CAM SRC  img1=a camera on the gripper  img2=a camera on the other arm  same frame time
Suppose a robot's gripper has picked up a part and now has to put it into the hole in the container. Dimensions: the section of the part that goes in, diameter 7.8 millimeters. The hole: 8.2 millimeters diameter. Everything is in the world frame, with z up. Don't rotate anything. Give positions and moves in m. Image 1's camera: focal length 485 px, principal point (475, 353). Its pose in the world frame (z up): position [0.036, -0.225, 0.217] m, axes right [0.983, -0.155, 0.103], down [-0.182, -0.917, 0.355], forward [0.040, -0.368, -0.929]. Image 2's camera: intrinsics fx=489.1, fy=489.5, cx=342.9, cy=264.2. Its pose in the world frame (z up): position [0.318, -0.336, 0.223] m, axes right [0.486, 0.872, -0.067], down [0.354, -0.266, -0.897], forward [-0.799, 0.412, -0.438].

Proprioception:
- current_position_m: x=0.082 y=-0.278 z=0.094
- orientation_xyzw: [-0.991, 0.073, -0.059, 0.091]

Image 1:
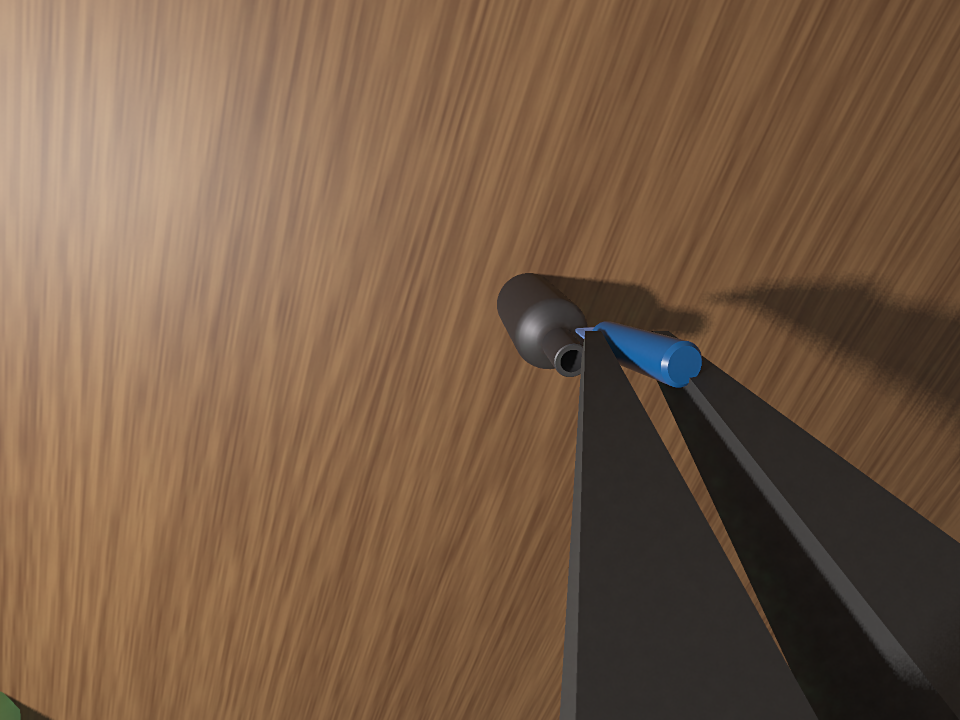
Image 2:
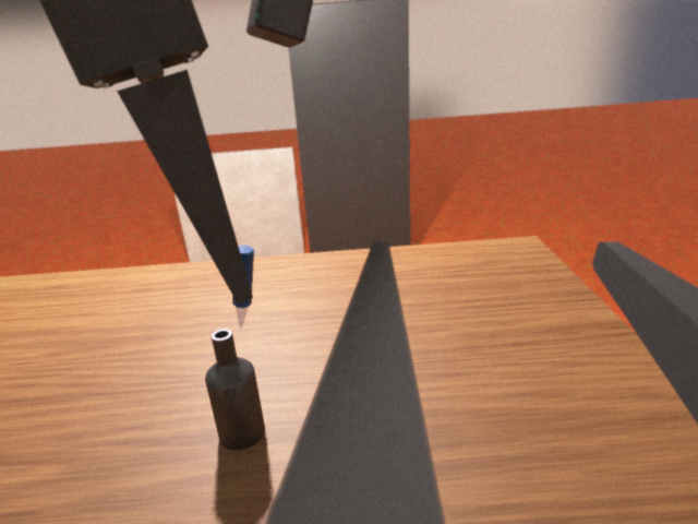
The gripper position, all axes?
x=0.082 y=-0.278 z=0.094
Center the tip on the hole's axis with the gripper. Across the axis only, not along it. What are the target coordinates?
x=0.080 y=-0.289 z=0.094
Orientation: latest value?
[-0.991, 0.073, -0.059, 0.091]
